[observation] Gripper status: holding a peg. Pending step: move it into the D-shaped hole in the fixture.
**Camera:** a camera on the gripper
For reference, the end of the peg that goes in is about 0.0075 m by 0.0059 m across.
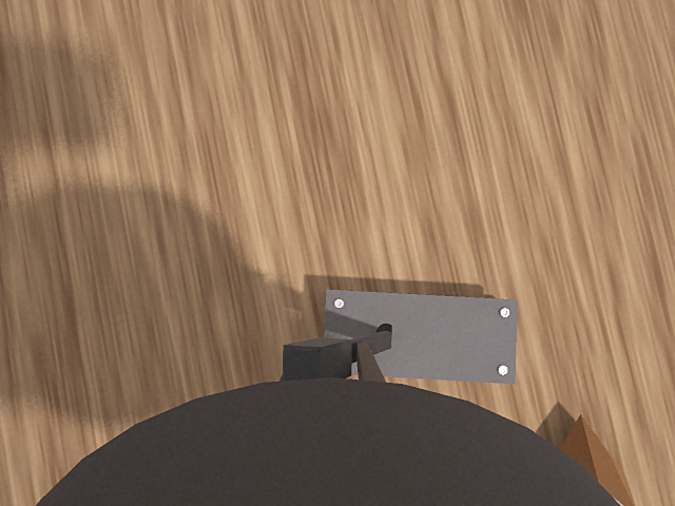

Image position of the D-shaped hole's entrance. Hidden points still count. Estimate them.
[386, 333]
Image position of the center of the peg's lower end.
[386, 340]
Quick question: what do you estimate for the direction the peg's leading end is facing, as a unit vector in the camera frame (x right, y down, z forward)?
[0.36, 0.08, 0.93]
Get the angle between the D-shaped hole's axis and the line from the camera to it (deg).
8°
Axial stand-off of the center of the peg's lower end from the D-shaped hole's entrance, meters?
Hard to tell when looking along the axis: probably 0.0000 to 0.0050 m. A look from the side would help.
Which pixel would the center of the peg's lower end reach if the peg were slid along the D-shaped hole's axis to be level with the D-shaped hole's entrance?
[385, 339]
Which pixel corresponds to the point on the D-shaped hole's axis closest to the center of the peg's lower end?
[386, 333]
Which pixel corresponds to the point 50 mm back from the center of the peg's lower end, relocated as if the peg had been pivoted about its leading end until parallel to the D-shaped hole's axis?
[403, 358]
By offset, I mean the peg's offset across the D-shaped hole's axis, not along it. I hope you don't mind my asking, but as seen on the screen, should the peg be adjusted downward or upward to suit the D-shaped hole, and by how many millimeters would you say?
Upward, 2.7 mm
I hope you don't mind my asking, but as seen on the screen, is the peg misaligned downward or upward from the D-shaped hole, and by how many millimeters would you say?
Downward, 2.7 mm
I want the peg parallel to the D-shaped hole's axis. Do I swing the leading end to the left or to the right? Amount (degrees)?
Left, 21°
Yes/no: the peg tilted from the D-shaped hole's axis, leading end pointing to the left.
No
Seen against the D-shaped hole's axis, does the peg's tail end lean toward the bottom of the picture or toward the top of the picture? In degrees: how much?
Up, 1°
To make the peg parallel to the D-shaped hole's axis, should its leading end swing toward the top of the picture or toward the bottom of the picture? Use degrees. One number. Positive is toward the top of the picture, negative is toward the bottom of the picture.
1
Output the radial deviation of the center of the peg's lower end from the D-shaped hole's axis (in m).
0.0027 m
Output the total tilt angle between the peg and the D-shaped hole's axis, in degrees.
21°
